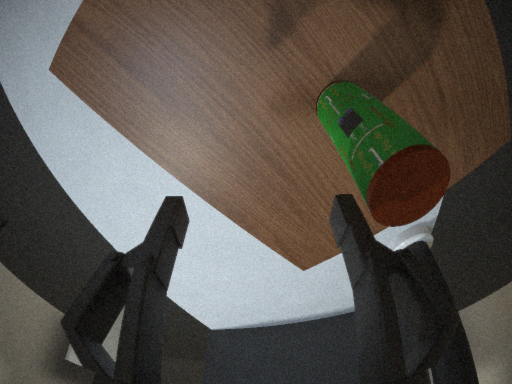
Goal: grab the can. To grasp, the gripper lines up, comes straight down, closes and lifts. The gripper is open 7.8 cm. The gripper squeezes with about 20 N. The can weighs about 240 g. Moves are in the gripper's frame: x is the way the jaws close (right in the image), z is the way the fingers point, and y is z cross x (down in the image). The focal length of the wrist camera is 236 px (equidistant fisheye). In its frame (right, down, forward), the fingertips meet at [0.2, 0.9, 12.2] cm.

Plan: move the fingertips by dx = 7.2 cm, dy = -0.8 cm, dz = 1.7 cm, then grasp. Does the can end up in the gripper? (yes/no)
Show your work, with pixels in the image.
Open fingertips: [316, 176] and [424, 177]
Their height above the table: 11.0 cm
Way in: clear.
The fingers overlap it by 2.4 cm from their tips.
Width at the pads: 5.4 cm
Once gripped, the pads press on it about 5° from head-on.
Weight: about 240 g
Center of mass: [368, 135], 0.7 cm horizontally from the middle of where it's gripped
The pads can hold that.
Answer: yes
